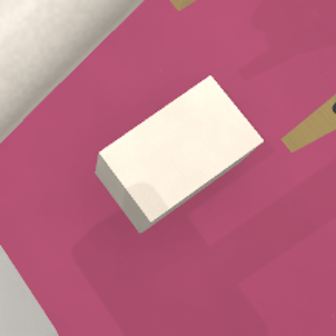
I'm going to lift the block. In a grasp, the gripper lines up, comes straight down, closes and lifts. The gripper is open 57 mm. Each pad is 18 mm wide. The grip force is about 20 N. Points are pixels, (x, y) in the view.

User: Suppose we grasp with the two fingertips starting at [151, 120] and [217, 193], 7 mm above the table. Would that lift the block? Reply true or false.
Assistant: true
